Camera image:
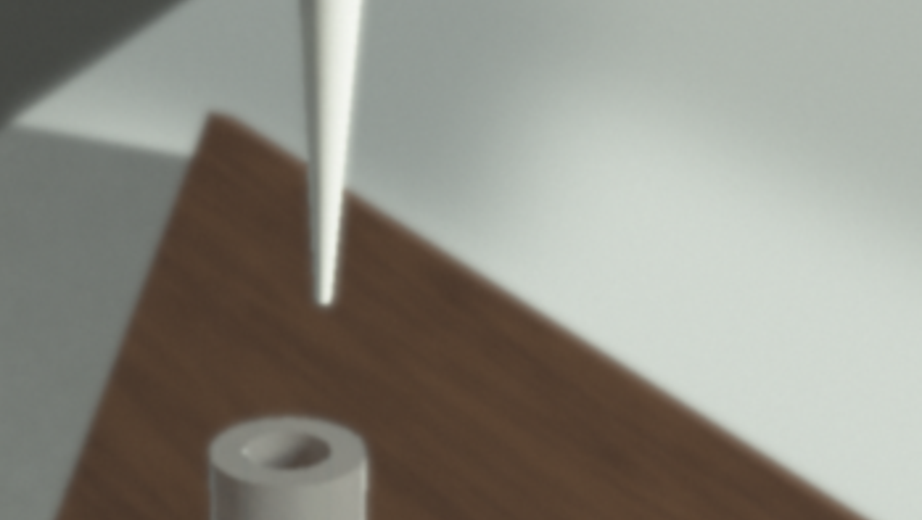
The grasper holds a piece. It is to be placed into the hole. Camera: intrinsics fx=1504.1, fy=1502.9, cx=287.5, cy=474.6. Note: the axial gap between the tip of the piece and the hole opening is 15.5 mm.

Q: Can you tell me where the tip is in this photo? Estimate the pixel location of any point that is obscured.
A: (322, 299)
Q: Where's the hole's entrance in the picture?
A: (287, 450)
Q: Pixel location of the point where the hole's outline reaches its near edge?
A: (287, 469)
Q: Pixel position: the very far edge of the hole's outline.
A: (288, 431)
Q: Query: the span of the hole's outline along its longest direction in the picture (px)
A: 86
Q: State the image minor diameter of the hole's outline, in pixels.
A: 38
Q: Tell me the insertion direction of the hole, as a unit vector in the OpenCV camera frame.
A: [0.00, 0.89, 0.45]
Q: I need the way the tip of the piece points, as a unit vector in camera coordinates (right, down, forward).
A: [0.00, 0.69, 0.73]
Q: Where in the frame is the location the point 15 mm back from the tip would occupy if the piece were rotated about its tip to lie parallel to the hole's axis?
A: (324, 128)
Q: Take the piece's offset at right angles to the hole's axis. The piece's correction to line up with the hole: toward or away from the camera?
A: Away
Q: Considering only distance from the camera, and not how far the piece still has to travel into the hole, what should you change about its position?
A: Move it farther from the camera
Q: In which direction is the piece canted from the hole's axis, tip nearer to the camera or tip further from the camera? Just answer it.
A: further
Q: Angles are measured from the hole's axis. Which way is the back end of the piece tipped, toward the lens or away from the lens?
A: Toward the lens
